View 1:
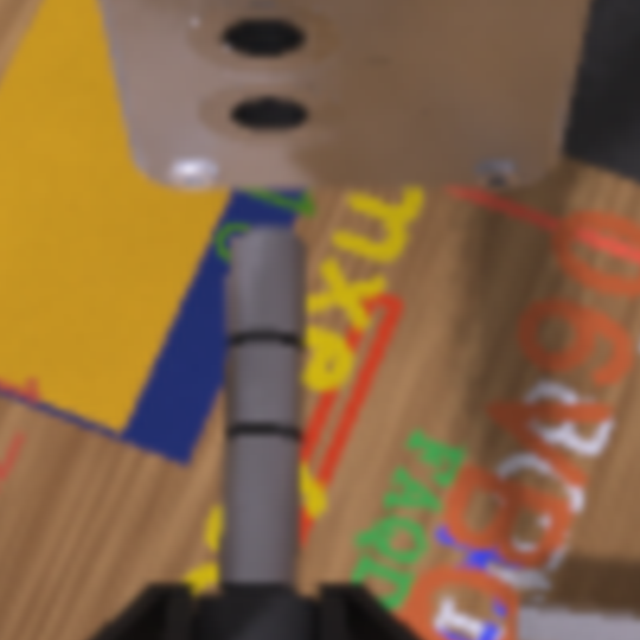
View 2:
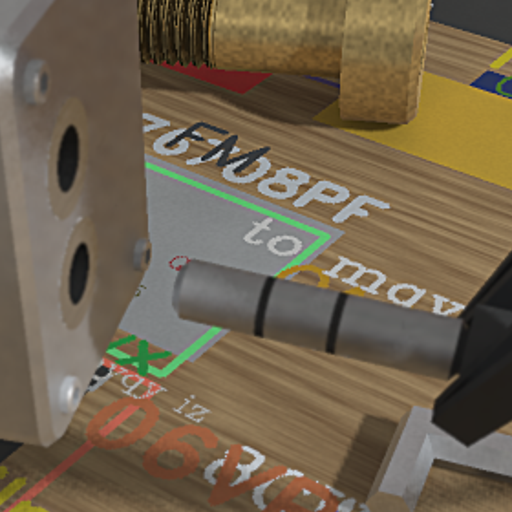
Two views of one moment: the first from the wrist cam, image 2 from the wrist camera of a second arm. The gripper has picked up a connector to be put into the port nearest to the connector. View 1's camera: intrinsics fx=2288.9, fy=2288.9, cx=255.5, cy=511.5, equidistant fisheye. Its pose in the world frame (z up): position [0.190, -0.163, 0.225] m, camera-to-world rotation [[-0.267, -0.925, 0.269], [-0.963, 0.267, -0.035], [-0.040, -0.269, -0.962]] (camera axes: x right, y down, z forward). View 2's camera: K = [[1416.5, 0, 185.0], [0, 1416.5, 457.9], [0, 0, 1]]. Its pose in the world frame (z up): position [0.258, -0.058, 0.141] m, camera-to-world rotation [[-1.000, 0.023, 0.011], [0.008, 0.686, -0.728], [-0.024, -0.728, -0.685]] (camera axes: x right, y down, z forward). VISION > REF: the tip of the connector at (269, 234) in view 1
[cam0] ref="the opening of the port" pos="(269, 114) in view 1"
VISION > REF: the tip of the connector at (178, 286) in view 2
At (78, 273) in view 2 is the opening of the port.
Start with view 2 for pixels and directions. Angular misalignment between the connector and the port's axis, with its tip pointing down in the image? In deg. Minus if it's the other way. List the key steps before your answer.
Tip at (178, 286)
30 mm back along its center line: (464, 352)
If it were straight, that would be at (469, 330)
The difference has a component of 22.7 px down in the image
At about 10.1 px/mm, that's 22.7 / 10.1 = 2.2 mm
Its tail end leans asin(2.2 / 30) = 4° that way, so its tip points up in the image
Answer: -4

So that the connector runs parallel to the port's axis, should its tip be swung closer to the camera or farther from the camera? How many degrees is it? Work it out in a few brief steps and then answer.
If it were straight, the connector would be seen about 76° from end-on
It's seen about 78° from end-on
Its tail end leans 78 - 76 = 2° farther from the camera, so its tip points closer to the camera
Answer: Farther, 2°

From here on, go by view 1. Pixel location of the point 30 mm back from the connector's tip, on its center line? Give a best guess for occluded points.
(257, 599)

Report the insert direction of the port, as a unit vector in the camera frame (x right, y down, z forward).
[0.01, -0.96, 0.27]

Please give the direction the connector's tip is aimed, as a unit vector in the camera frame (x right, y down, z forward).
[0.03, -0.98, 0.19]

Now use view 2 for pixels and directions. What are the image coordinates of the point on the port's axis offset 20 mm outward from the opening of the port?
(263, 301)

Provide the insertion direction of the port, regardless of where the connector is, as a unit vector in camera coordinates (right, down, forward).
[-0.96, -0.17, 0.21]

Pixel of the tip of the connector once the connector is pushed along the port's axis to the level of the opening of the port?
(79, 272)

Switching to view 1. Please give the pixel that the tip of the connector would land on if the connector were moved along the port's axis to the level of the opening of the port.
(270, 113)

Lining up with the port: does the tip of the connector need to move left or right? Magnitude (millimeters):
Left, 0.1 mm

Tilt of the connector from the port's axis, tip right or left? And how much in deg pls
Right, 1°

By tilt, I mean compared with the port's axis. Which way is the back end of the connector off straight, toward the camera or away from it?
Away from the camera, by 4°.
